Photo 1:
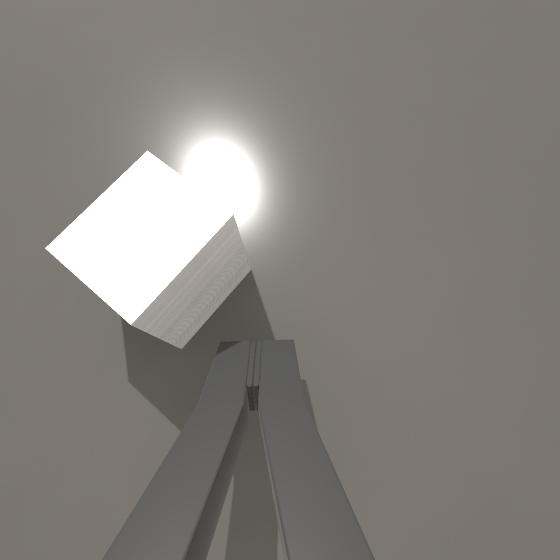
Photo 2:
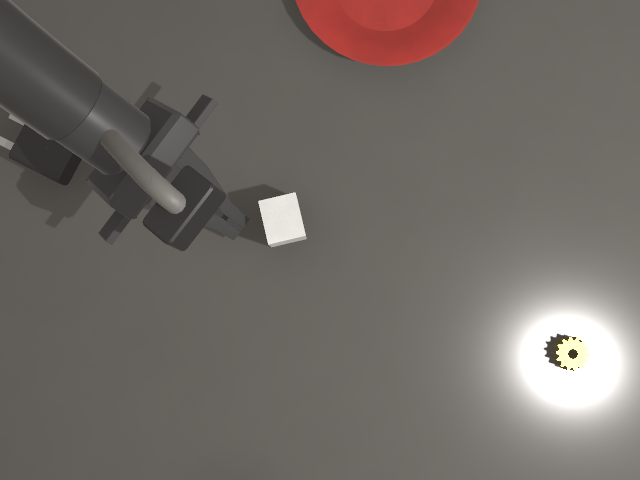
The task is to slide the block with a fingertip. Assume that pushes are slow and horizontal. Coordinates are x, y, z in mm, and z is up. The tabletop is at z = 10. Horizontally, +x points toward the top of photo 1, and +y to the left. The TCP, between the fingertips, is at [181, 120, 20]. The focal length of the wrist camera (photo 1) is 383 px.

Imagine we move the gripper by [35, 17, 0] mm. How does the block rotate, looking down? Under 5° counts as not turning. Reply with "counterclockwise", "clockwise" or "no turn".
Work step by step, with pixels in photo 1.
The push goes from [257, 353] to [207, 238].
In photo 1, it goes mostly up.
The center of mass is at [166, 260]. Projected to the push's height, it's at [175, 271].
The push's line passes right of the center of mass.
Pushing up, right of the center of mass, turns it counterclockwise.
Answer: counterclockwise
